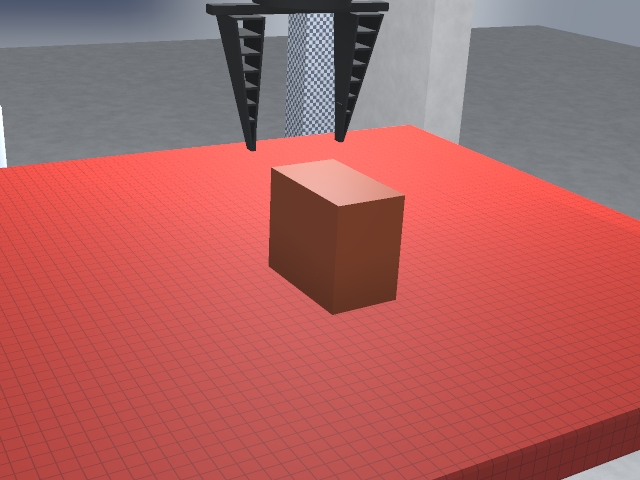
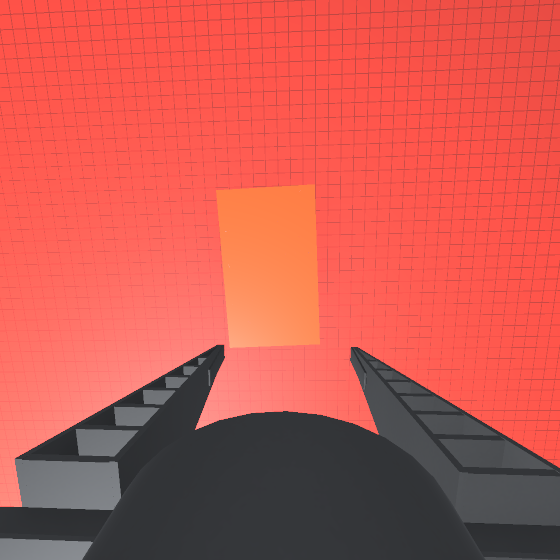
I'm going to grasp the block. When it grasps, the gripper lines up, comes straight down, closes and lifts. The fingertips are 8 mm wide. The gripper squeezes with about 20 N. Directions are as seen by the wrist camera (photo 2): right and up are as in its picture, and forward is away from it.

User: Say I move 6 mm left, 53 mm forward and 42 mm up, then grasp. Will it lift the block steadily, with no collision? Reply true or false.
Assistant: true

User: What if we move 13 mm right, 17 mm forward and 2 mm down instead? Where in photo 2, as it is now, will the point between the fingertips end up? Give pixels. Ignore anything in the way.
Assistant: (309, 348)

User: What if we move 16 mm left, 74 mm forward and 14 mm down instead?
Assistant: (264, 347)

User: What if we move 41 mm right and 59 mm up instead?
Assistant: (367, 236)

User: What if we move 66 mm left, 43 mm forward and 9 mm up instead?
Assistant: (184, 323)

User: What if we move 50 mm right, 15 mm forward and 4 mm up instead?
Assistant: (376, 338)

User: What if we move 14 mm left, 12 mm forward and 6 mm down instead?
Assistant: (260, 357)

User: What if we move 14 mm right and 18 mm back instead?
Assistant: (320, 363)
